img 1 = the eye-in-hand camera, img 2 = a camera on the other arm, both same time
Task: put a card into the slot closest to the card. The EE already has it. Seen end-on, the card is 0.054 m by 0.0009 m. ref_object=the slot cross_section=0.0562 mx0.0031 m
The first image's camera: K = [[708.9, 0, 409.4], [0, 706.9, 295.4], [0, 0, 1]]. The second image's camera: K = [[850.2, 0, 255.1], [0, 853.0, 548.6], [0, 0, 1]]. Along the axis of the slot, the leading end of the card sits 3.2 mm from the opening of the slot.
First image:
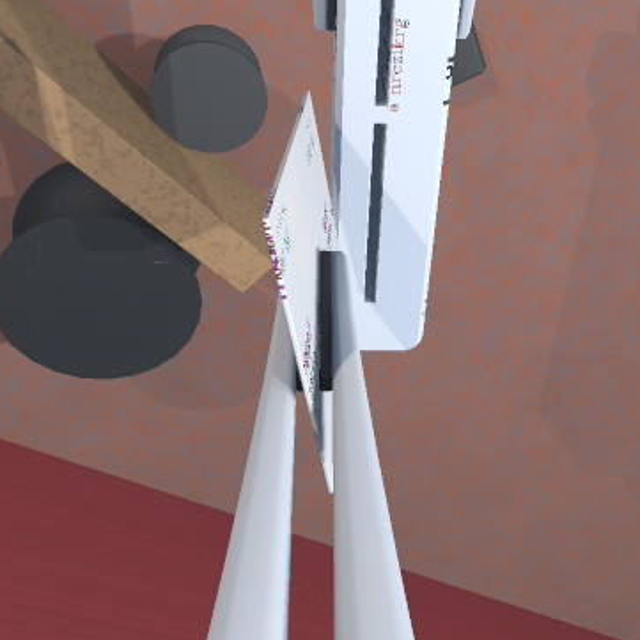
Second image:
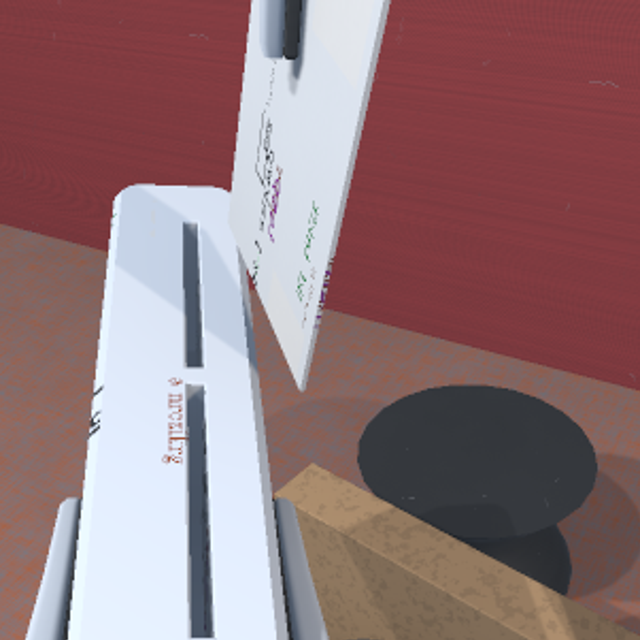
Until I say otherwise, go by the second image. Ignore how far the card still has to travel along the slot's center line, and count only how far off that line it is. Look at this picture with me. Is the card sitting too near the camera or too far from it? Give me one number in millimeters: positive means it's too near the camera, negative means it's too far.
+9.1 mm

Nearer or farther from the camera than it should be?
nearer

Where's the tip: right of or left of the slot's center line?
right

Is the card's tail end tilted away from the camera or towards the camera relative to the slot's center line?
towards

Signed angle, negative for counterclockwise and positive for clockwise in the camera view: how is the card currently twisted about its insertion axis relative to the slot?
-12°

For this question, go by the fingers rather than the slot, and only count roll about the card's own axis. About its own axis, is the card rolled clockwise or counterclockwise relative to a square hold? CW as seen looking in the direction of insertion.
counterclockwise
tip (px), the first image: (327, 191)
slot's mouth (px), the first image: (373, 220)
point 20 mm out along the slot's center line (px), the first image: (378, 255)
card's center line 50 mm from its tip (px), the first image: (315, 273)
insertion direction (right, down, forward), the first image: [-0.10, -0.54, 0.83]
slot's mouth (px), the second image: (192, 285)
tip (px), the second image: (262, 299)
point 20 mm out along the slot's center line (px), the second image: (193, 188)
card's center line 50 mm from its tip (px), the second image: (306, 14)
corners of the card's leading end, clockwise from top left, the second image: (229, 226), (233, 226), (302, 386), (297, 386)
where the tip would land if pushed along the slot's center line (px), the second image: (261, 314)
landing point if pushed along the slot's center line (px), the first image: (327, 186)
